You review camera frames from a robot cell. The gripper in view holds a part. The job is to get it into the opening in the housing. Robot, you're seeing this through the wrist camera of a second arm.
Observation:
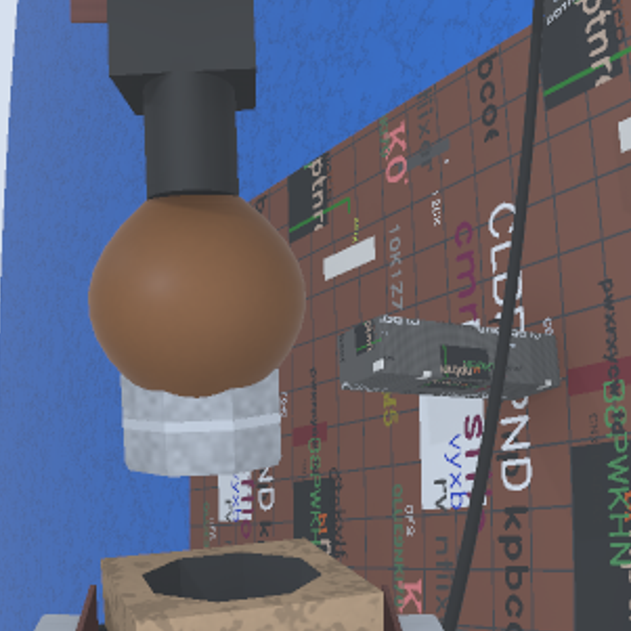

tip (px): (204, 462)
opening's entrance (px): (231, 575)
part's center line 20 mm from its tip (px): (196, 265)
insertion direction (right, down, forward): [0.04, 0.99, 0.09]
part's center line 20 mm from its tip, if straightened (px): (196, 265)
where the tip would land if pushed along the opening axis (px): (209, 564)
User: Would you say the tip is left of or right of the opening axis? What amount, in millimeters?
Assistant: 2.1 mm left
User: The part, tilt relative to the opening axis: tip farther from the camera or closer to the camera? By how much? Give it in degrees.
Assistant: 0°
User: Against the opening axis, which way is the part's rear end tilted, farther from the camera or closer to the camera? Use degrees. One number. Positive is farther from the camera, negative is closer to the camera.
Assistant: 0
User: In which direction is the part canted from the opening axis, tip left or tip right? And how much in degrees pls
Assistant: 0°
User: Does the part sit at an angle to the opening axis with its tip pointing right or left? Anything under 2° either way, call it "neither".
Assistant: neither
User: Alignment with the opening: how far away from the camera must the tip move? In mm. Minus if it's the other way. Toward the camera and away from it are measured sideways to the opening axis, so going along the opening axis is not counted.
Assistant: -4.4
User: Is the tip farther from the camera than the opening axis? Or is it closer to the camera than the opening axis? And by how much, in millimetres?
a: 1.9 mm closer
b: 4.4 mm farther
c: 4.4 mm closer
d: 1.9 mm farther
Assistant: b
